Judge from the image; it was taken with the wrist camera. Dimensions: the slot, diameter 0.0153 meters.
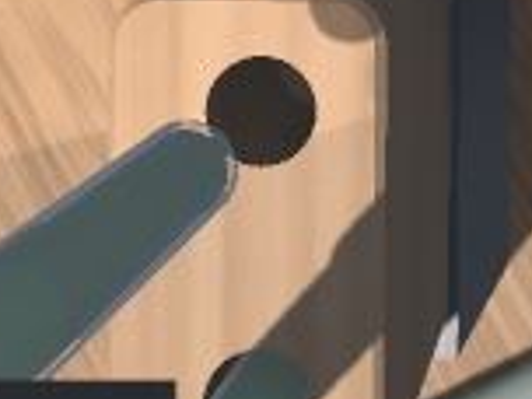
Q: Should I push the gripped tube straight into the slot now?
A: Yes. It's lined up and straight, so slide it straight in.
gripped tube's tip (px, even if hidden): (189, 168)
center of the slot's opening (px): (261, 111)
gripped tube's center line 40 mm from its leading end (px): (36, 298)
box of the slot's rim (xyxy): [205, 56, 316, 166]
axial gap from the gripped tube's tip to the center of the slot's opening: 28.3 mm
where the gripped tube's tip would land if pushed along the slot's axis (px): (258, 111)
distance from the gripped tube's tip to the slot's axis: 0.4 mm
